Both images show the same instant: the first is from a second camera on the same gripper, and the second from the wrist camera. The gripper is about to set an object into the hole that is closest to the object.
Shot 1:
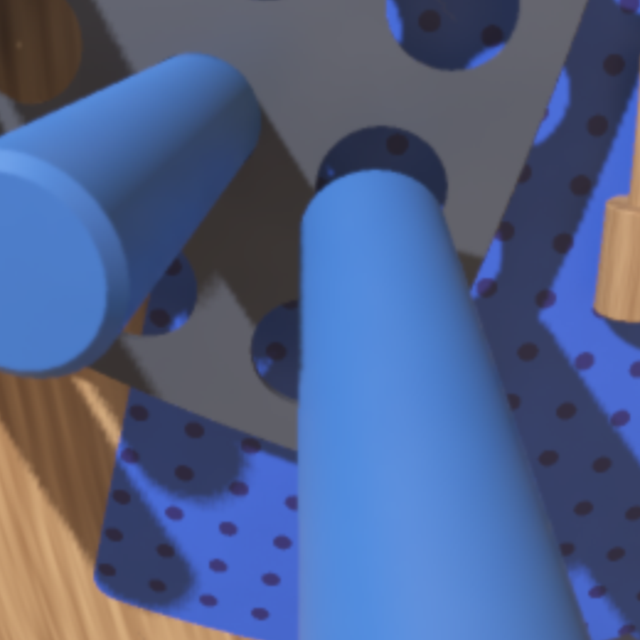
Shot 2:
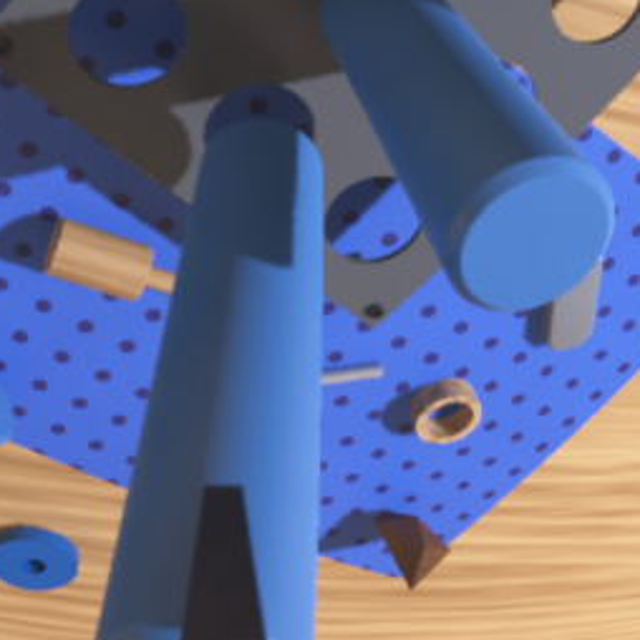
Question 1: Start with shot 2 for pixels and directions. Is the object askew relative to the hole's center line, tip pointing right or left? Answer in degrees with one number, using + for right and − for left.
10
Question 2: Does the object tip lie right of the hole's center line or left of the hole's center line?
Left
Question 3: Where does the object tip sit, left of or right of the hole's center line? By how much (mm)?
Left, 2 mm
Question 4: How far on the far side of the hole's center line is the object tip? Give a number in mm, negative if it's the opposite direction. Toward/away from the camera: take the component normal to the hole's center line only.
-3
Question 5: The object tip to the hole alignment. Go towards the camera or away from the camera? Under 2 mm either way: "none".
Away
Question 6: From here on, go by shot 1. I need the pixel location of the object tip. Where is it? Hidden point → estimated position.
(372, 231)
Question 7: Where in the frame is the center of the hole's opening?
(381, 190)
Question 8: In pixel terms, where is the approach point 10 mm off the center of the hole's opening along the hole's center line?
(381, 202)
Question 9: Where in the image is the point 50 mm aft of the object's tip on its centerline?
(397, 381)
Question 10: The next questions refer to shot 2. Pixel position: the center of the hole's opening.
(259, 134)
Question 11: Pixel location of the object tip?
(261, 167)
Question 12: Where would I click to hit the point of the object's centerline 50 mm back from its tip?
(246, 305)
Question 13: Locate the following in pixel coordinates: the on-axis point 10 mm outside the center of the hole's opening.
(264, 153)
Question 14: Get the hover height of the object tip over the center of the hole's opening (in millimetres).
21 mm
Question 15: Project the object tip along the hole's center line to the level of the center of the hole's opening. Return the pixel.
(251, 126)
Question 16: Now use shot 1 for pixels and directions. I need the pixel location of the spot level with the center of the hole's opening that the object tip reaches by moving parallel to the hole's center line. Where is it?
(374, 202)
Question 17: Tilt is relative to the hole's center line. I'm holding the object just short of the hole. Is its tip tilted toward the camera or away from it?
Toward the camera.
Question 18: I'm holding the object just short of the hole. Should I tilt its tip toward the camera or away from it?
Away from the camera.
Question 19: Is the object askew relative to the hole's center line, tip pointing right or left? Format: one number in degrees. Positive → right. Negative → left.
-6
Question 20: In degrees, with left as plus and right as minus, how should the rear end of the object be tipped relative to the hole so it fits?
+6°
